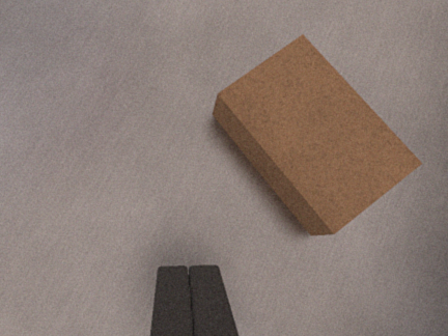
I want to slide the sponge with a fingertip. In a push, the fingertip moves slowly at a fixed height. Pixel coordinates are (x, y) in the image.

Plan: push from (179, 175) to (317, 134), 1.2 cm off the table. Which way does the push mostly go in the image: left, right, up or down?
right

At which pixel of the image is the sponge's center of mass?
(307, 136)

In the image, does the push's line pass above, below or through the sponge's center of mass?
Through it

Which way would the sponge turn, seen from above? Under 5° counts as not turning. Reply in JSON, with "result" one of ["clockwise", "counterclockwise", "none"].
{"result": "none"}
